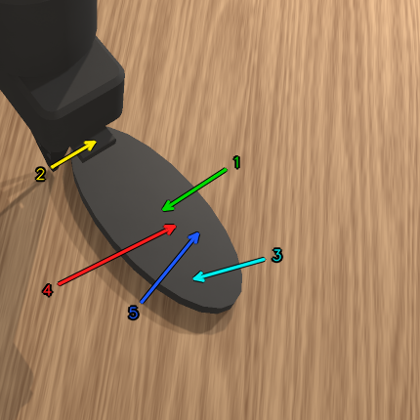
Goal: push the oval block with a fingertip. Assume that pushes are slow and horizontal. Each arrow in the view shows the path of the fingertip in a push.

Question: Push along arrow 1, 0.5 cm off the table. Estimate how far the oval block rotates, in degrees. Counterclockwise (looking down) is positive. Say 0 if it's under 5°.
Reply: 0
